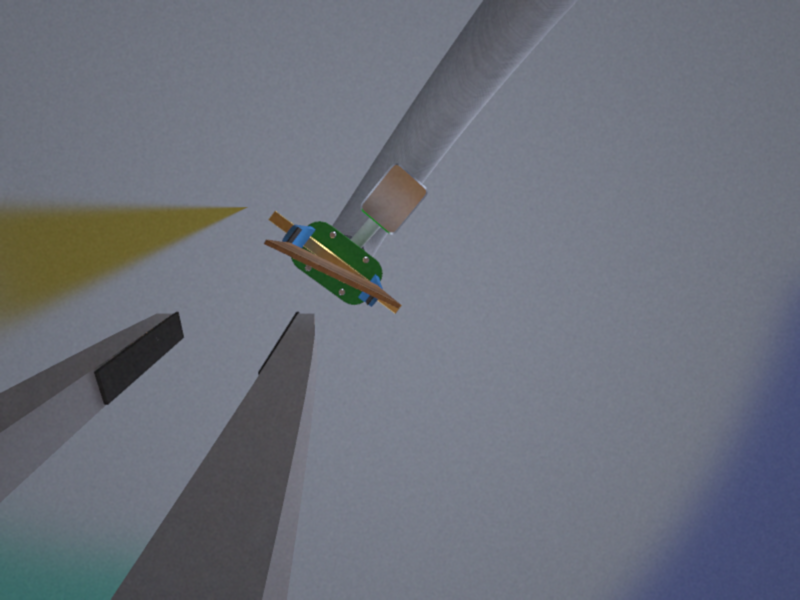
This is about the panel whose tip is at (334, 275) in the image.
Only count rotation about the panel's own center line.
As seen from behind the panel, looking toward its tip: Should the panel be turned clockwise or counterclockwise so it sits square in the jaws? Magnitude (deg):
counterclockwise, 11 deg
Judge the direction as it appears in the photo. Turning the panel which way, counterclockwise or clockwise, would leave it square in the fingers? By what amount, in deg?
clockwise, 11 deg
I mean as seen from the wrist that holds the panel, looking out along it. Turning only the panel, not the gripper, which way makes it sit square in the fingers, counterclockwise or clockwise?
counterclockwise
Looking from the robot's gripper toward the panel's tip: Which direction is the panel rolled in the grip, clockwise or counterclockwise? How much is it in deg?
clockwise, 11 deg
